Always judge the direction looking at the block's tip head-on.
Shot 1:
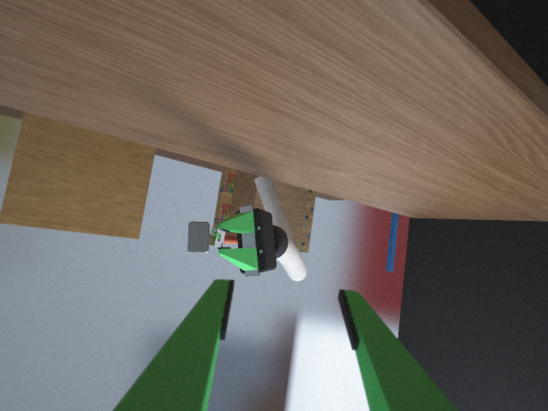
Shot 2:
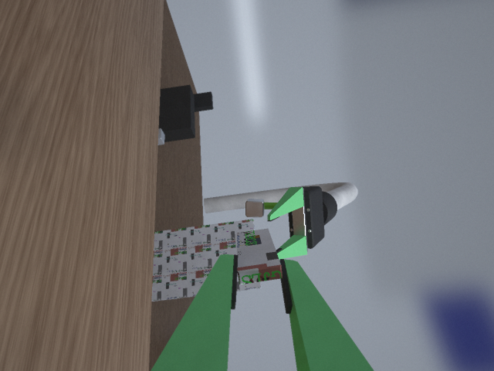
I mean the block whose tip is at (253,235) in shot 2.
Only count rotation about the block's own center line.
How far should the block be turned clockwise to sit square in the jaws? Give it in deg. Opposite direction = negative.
-14
